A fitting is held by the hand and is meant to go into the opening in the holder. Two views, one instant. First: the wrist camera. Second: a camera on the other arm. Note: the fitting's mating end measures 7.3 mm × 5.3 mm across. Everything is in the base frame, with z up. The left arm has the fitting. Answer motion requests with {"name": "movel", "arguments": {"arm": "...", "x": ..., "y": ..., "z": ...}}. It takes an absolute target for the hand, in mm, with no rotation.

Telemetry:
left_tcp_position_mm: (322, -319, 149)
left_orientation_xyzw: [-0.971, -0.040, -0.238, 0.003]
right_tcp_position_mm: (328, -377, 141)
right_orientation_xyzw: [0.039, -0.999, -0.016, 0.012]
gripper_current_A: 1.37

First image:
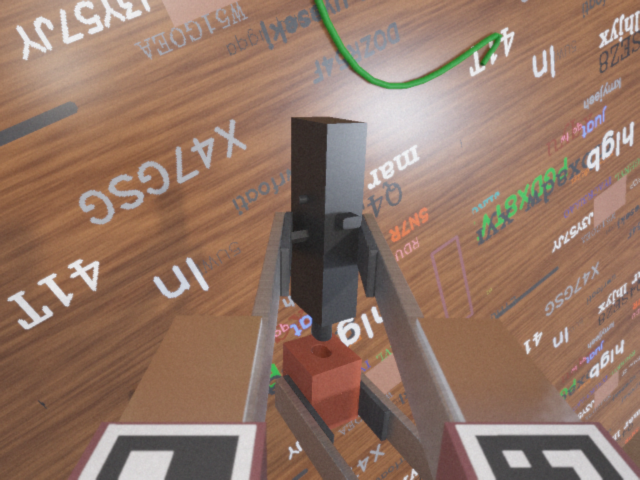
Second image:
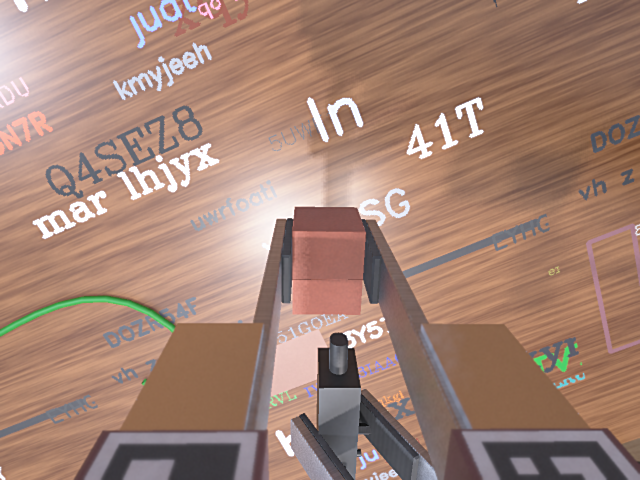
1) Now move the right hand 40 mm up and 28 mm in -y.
{"name": "movel", "arguments": {"arm": "right", "x": 328, "y": -405, "z": 181}}
